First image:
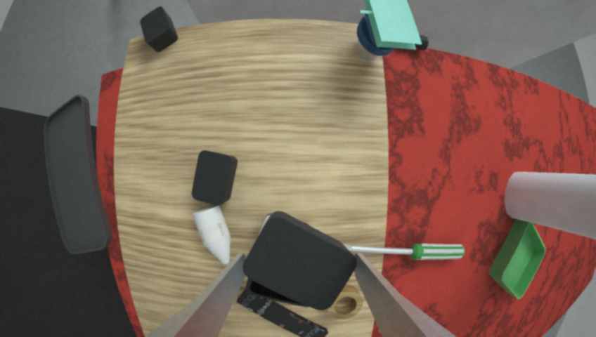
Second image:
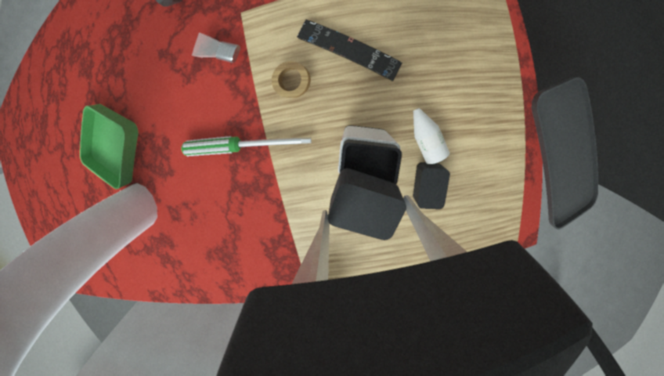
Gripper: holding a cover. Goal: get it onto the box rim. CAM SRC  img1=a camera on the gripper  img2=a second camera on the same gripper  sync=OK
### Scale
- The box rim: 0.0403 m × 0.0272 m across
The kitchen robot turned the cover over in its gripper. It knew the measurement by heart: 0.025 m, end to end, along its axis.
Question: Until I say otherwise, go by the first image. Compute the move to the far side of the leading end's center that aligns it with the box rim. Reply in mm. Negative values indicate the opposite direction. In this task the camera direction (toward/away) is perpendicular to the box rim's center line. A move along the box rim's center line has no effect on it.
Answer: +19.6
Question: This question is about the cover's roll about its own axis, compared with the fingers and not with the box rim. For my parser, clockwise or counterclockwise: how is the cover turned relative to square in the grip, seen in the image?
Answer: clockwise
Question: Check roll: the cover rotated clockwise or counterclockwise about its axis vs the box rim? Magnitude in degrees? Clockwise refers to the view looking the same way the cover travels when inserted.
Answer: 13° clockwise
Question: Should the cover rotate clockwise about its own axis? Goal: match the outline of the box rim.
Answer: No
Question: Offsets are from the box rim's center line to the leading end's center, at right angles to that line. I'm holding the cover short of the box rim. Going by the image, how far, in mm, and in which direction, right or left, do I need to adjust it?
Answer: 7.9 mm, left
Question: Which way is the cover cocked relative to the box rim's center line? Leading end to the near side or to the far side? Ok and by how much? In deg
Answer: 5° to the far side
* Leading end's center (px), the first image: (297, 251)
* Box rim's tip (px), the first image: (284, 282)
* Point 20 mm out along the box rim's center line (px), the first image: (284, 302)
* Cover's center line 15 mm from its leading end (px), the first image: (299, 260)
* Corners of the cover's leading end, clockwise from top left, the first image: (274, 206), (347, 244), (319, 291), (247, 255)
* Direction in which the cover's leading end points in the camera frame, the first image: [-0.05, 0.08, 1.00]
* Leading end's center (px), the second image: (364, 195)
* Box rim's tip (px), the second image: (370, 165)
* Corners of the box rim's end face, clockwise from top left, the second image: (342, 142), (403, 149), (396, 187), (338, 181)
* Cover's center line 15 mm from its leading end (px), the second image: (366, 206)
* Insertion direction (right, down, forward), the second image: [0.08, -0.33, 0.94]
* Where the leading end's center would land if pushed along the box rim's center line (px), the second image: (364, 194)
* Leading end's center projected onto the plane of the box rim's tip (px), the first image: (297, 250)
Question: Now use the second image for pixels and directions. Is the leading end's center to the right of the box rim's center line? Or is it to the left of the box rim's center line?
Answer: Left
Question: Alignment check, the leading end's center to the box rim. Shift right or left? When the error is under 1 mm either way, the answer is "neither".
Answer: Right
